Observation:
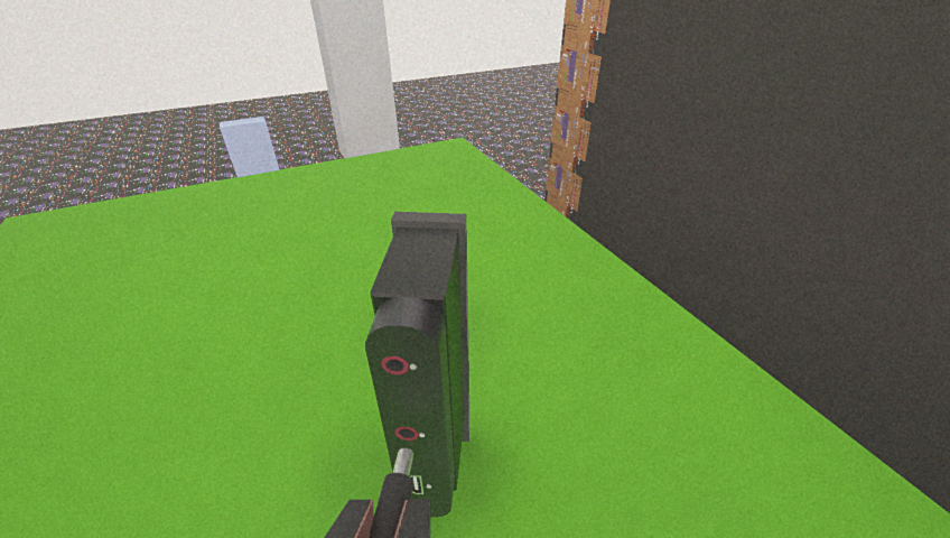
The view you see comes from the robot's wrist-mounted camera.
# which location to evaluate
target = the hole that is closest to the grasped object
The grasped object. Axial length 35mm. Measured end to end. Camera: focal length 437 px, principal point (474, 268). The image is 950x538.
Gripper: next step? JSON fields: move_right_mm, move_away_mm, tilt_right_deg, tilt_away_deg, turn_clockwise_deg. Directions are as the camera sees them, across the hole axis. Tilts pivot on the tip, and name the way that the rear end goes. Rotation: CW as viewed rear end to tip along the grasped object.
{"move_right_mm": -1.3, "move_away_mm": 5.0, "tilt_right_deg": 1, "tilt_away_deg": 3, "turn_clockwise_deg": 0}
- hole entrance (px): (406, 433)
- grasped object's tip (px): (406, 451)
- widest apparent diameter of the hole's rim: 16 px
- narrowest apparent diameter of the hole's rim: 9 px
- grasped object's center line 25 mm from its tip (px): (388, 525)
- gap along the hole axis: 10 mm
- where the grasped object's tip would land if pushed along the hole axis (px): (411, 426)
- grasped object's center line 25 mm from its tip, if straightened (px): (390, 527)
